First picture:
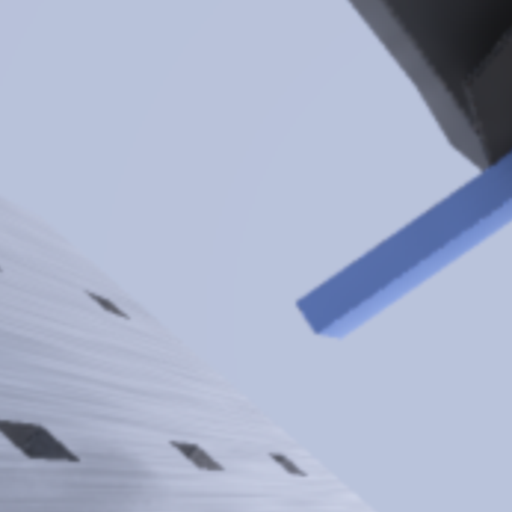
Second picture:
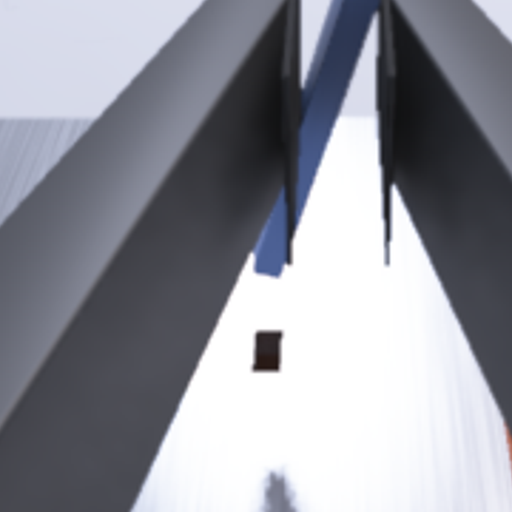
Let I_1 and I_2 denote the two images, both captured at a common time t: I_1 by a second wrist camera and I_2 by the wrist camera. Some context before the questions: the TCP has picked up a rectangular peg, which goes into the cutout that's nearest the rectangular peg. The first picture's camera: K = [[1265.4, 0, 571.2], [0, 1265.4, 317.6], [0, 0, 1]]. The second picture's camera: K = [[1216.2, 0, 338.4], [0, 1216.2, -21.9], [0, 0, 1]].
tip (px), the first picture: [317, 321]
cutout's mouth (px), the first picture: [198, 456]
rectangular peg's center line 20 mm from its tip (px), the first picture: [479, 209]
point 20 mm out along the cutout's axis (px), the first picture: [328, 308]
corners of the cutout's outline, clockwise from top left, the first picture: [167, 440], [196, 444], [226, 471], [199, 469]
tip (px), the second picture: [268, 254]
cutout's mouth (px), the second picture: [267, 350]
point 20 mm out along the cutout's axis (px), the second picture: [263, 234]
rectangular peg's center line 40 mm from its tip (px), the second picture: [351, 9]
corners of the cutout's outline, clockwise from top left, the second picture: [254, 328], [284, 328], [281, 373], [250, 373]
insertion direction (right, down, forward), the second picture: [0.00, 0.90, 0.43]
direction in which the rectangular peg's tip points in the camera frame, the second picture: [-0.27, 0.82, 0.51]
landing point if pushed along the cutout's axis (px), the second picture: [271, 360]
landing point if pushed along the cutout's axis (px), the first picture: [196, 459]
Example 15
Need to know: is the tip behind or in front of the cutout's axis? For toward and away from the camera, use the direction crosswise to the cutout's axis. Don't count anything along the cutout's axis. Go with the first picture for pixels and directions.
in front
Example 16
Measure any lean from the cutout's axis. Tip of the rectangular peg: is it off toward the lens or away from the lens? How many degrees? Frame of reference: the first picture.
Away from the lens, 10.1°
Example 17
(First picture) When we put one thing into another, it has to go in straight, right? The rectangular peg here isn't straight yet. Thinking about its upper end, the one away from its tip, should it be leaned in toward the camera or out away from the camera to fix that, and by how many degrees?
Out away from the camera, 10.1 degrees.
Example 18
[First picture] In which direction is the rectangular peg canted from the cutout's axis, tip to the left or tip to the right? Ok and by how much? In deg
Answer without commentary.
left, 13.6°
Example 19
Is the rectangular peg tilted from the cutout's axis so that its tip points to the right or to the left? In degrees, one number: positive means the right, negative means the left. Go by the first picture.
-13.6
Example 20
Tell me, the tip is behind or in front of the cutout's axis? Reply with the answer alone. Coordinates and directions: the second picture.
in front
